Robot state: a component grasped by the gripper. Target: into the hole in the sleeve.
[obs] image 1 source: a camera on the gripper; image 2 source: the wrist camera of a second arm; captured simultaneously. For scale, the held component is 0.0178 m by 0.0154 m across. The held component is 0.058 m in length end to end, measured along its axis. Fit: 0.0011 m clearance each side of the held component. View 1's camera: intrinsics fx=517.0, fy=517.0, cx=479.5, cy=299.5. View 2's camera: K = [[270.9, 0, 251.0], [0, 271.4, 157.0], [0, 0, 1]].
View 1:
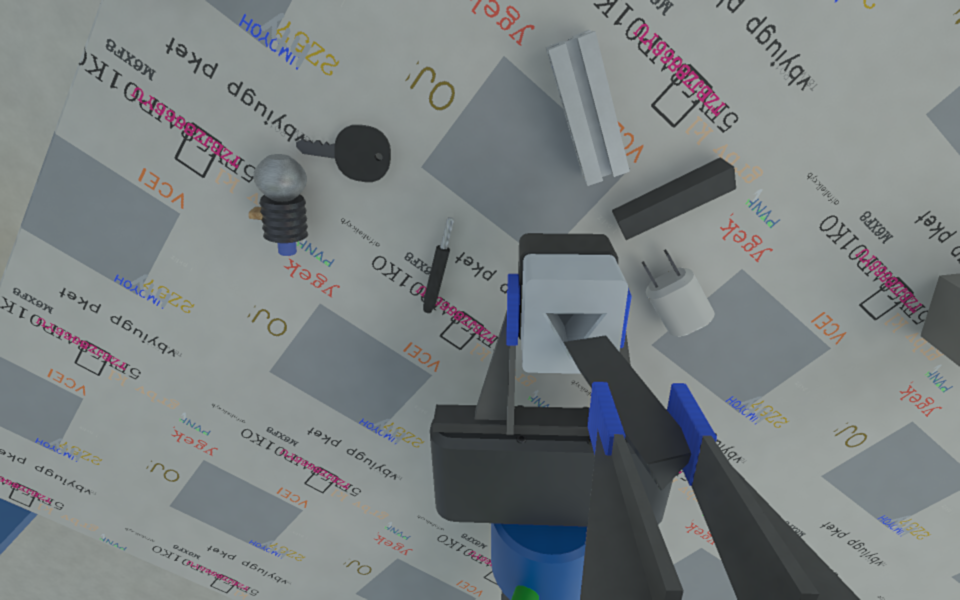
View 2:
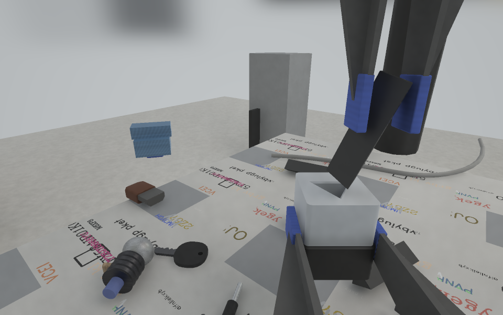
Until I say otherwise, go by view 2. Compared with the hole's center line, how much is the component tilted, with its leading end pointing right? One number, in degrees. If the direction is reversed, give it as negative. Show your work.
Leading end at (342, 179)
50 mm back along its center line: (392, 93)
If it were straight, that would be at (354, 85)
The difference has a component of 39.4 px right
At about 2.27 px/mm, that's 39.4 / 2.27 = 17.4 mm
Its rear end leans asin(17.4 / 50) = 20° that way, so its leading end points left
Answer: -20

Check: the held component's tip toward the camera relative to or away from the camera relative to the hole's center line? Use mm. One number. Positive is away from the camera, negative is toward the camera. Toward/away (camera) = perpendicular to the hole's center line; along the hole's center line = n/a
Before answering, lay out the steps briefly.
View 2: leading end at (342, 179), hole at (333, 186)
View 1: leading end at (582, 348), hole at (573, 328)
Let g be the gap along the axis, d the offset away from view 2's camera, and s the offset to the right in view 2
s ≈ 4.4 mm
In view 2 it looks 4.5 mm out along the axis: 0.91 g + 0.42 d - 0.01 s = 4.5
In view 1 it looks 8.0 mm out along the axis: 0.51 g - 0.7 d + 0.49 s = 8.0
Solving: g = 6.6 mm, d = -3.5 mm
Answer: -3.5

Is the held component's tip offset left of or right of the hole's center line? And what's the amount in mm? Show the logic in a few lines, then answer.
Leading end at (342, 179), hole at (333, 186)
Gap along the axis ≈ 6.6 mm
Pushed straight in, it lands at (341, 190)
Its miss has a component of 8.2 px right
Scale that way ≈ 1.86 px/mm
Offset = 8.2 / 1.86 = 4.4 mm
Answer: 4.4 mm right

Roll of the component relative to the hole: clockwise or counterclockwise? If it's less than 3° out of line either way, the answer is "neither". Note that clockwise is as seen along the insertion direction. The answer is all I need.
neither

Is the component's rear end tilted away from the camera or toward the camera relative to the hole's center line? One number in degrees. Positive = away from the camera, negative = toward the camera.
0
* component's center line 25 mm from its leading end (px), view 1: (614, 393)
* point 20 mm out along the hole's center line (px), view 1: (579, 357)
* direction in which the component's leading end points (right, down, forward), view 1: [-0.29, -0.53, 0.80]
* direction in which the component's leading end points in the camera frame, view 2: [-0.33, 0.84, 0.43]
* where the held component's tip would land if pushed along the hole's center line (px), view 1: (579, 339)

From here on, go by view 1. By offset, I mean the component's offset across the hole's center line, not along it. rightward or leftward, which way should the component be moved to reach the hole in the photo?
leftward
